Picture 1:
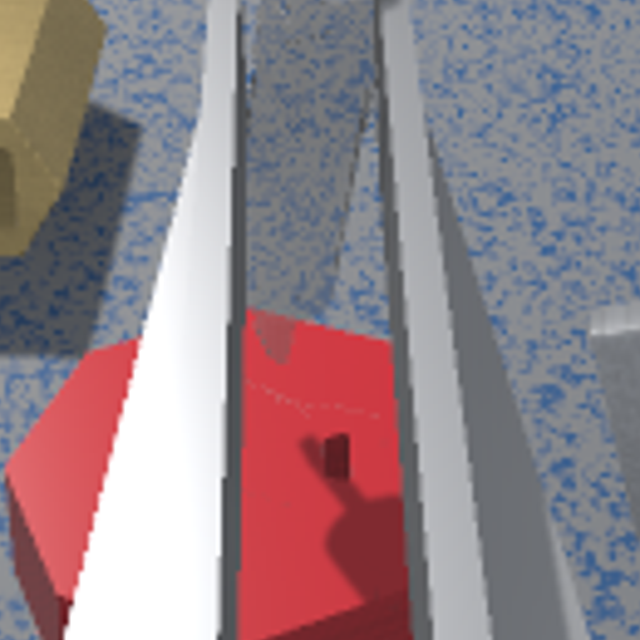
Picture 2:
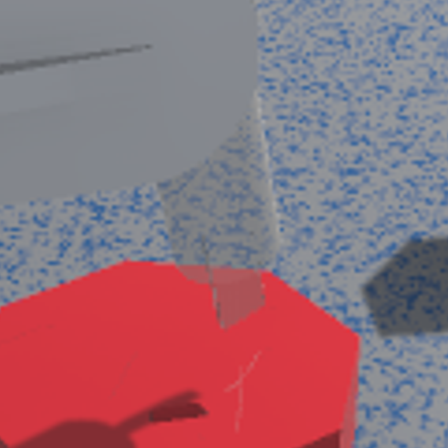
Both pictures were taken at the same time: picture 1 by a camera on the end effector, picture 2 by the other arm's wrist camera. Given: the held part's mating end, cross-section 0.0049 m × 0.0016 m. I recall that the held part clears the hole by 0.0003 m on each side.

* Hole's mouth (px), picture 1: (337, 456)
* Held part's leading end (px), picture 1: (270, 341)
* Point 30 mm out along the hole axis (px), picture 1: (330, 154)
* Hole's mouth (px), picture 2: (177, 412)
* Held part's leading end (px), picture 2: (240, 313)
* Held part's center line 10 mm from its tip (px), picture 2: (223, 229)
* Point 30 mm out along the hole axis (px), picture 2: (165, 107)
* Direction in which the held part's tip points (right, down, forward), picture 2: [0.20, 0.63, 0.75]
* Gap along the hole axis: 6.2 mm
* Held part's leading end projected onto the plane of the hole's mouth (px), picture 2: (240, 369)
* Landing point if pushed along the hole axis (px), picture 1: (272, 399)
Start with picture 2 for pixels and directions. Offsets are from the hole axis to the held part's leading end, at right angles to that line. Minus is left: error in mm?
6.0 mm
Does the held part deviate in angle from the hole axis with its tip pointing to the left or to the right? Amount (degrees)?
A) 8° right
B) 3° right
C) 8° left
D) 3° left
A
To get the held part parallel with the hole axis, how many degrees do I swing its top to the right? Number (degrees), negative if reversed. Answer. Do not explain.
8
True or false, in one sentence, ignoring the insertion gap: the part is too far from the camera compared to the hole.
True, it is too far from the camera.
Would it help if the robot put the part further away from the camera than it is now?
No
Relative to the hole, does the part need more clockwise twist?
Yes.
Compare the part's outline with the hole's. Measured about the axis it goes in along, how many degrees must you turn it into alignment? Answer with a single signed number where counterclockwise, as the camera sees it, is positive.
-23 degrees
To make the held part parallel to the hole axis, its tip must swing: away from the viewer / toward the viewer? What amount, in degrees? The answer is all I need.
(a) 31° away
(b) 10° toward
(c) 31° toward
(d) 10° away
b
